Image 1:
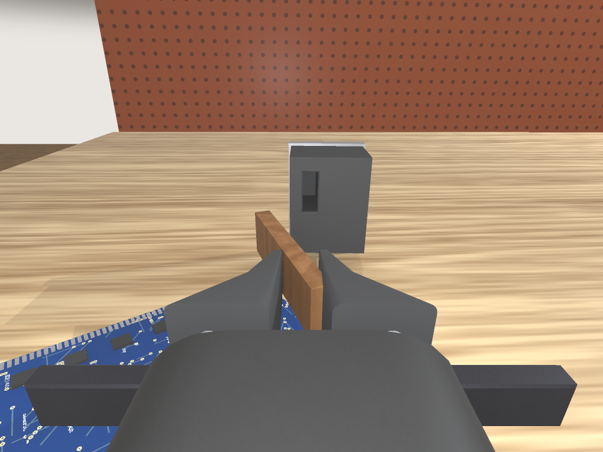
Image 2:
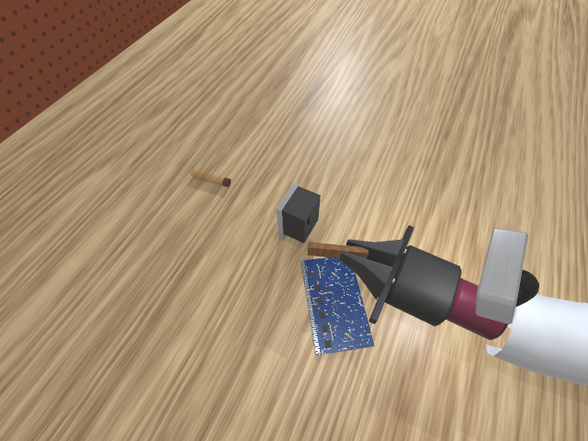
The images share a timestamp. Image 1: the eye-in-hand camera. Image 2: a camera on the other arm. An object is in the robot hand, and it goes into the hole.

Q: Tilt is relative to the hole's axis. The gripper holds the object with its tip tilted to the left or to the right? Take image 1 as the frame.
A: The tip is tilted to the left.

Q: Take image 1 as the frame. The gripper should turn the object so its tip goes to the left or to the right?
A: So the tip goes to the right.

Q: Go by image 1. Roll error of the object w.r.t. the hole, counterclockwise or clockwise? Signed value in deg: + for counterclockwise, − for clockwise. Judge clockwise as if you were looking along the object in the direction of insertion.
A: +1

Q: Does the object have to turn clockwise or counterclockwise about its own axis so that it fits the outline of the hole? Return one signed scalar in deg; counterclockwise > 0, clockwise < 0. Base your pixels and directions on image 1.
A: -1

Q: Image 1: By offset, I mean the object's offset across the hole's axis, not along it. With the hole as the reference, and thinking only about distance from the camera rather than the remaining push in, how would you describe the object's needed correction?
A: Closer to the camera

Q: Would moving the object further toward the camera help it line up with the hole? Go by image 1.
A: Yes
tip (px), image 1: x=262, y=230
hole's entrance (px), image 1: x=310, y=192
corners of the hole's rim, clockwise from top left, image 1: x=302, y=172, x=318, y=172, x=317, y=212, x=302, y=212
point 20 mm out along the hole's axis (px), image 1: x=311, y=208
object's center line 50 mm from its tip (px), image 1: x=307, y=294
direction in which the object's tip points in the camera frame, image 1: [-0.37, -0.38, 0.85]
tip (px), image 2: x=307, y=248
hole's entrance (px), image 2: x=308, y=222
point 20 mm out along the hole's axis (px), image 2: x=326, y=230
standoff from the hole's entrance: 9.9 mm
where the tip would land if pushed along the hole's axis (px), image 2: x=299, y=244
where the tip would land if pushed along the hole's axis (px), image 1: x=265, y=221
